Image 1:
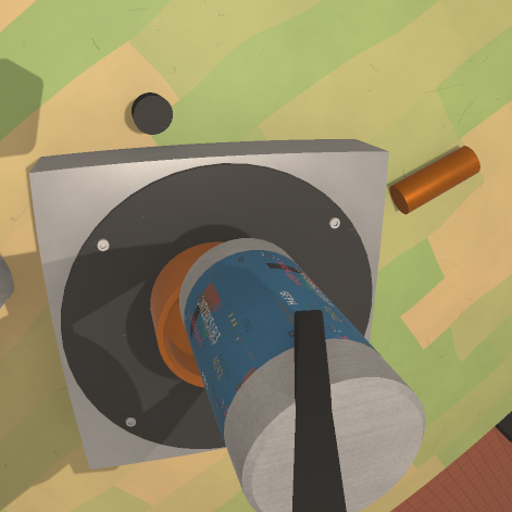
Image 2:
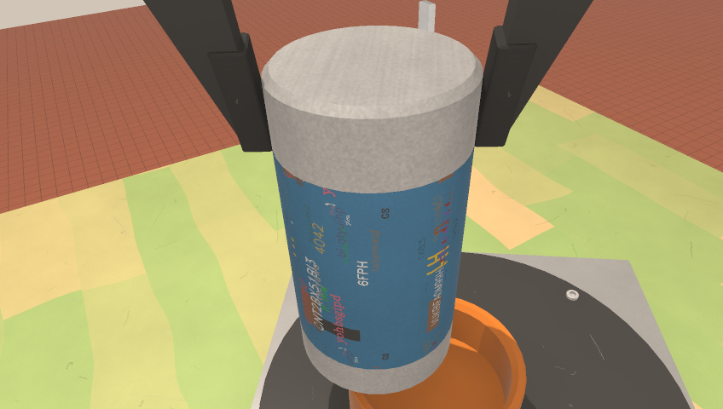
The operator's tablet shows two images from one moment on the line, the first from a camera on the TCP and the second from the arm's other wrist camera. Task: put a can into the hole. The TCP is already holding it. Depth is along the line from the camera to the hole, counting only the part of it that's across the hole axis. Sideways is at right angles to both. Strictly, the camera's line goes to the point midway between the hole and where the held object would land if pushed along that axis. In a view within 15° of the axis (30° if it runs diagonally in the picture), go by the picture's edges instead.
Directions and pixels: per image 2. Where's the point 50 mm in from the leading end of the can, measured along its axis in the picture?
(374, 229)

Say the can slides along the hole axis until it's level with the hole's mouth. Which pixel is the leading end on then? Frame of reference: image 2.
(376, 345)

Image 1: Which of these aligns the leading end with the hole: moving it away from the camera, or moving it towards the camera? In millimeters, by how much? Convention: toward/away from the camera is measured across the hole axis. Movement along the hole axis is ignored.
away, 18.6 mm

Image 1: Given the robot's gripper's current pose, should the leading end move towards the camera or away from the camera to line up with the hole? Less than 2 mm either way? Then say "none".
away

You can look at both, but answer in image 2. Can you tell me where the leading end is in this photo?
(376, 331)

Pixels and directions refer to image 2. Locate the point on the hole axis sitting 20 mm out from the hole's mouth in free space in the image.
(438, 324)

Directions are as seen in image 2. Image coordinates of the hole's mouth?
(434, 359)

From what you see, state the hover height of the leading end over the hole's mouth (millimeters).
8.4 mm

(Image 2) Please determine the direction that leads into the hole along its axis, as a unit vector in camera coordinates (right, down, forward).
[0.03, 0.79, 0.61]

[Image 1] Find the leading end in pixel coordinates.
(240, 296)

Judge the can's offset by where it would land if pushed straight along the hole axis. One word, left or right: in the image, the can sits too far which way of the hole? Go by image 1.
right

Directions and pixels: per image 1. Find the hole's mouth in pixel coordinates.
(227, 331)

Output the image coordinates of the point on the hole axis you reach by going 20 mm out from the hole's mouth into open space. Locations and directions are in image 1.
(238, 354)

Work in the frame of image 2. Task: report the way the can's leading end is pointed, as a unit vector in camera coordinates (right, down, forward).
[0.03, 0.79, 0.61]

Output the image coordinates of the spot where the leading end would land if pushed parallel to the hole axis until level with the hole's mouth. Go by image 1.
(236, 287)

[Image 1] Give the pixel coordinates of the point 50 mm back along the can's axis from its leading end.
(277, 357)
